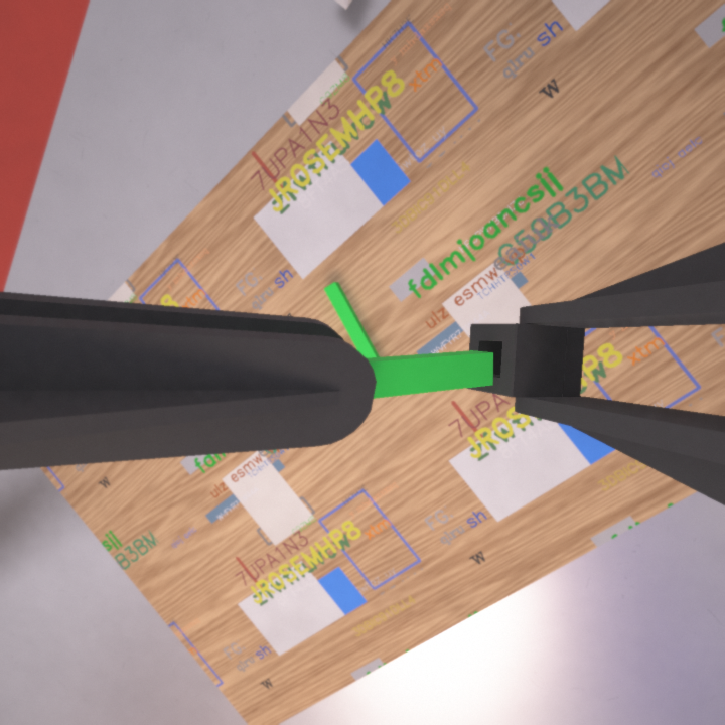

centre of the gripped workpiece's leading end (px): (483, 367)
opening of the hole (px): (489, 358)
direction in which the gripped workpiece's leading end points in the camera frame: [0.90, -0.07, 0.43]
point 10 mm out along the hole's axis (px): (457, 357)
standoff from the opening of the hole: 1.6 mm
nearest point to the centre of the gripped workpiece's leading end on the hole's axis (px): (484, 358)
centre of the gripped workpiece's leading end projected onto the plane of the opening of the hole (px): (488, 367)
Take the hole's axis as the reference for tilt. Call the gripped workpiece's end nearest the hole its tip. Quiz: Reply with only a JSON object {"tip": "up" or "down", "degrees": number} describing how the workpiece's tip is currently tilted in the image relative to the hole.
{"tip": "up", "degrees": 5}
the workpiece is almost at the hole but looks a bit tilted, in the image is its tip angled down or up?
its tip is angled up.
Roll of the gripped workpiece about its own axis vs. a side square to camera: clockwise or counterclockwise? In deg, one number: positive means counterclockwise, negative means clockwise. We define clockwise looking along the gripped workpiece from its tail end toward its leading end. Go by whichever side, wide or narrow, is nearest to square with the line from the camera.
-9
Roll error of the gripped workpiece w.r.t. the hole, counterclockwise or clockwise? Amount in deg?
1° clockwise
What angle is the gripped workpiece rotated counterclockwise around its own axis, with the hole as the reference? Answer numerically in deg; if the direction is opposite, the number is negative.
-1
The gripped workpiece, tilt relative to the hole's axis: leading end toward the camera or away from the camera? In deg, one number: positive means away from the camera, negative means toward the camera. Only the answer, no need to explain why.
1
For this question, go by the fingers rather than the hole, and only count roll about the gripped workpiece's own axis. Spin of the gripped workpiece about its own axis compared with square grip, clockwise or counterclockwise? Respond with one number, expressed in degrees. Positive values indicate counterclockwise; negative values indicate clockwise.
15
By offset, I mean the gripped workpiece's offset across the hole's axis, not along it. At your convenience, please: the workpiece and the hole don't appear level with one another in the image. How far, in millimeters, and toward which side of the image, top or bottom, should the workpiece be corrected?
Toward the top, 2.4 mm
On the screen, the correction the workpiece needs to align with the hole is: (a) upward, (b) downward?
(a) upward
